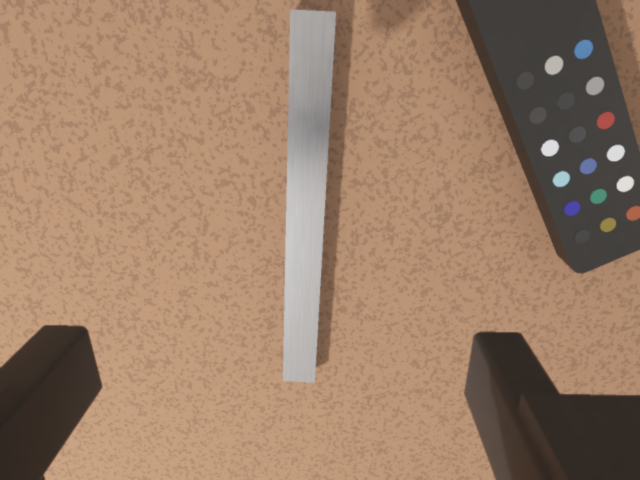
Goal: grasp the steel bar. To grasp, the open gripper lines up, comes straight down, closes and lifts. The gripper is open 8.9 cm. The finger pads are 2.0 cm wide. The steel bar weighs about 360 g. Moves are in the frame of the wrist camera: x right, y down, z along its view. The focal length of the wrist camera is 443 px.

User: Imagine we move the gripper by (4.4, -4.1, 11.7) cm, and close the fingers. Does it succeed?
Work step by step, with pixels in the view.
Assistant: Open fingertips: (300, 214) and (476, 215)
Their height above the table: 0.3 cm
Way in: a finger hits the steel bar at (295, 235).
Answer: No
